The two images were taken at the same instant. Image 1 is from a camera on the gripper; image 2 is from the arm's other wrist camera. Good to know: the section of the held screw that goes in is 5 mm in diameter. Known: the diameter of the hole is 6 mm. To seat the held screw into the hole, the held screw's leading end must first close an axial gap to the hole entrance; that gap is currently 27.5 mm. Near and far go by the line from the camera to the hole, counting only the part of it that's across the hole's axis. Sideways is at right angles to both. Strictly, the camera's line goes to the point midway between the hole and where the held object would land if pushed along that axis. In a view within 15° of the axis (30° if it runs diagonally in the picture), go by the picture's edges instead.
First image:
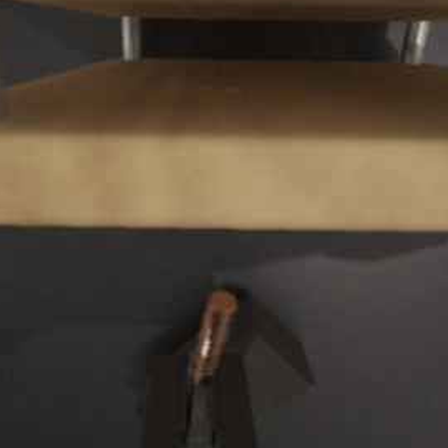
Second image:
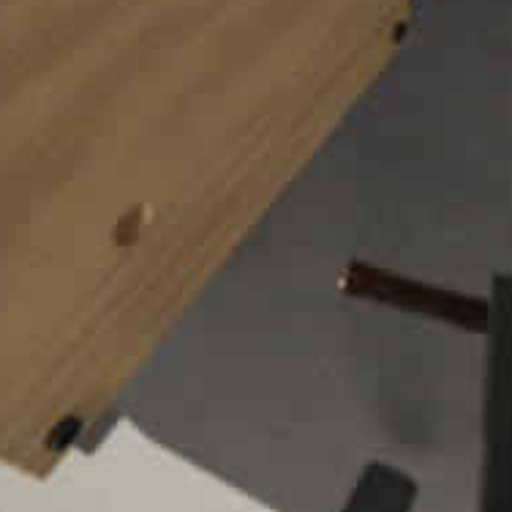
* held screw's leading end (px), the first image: x=223, y=301
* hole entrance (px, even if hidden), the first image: x=218, y=142
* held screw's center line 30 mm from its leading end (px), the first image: x=195, y=397
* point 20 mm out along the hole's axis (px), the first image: x=213, y=278
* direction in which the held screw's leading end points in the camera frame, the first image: [0.16, -0.76, -0.63]
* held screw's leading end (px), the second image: x=345, y=275
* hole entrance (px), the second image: x=133, y=225
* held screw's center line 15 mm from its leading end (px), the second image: x=464, y=311
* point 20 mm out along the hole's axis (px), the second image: x=269, y=292
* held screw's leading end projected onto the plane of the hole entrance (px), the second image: x=158, y=185
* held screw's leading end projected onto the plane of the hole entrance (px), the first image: x=231, y=134
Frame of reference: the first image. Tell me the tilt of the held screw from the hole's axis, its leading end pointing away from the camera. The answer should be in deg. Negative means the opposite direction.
-12
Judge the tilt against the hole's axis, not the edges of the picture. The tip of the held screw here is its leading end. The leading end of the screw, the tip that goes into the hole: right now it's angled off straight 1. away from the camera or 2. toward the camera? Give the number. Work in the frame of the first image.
2
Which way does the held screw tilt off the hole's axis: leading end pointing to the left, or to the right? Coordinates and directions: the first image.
right
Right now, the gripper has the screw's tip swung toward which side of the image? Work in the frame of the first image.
Right
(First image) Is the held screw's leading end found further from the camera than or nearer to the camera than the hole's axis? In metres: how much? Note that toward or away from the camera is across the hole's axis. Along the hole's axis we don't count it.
further, 0.0052 m
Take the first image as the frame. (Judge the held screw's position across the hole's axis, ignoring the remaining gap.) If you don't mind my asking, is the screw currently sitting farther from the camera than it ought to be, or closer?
farther
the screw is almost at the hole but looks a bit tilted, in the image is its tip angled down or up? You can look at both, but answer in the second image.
its tip is angled down.
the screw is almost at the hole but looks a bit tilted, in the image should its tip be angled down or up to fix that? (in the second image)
its tip should be angled up.
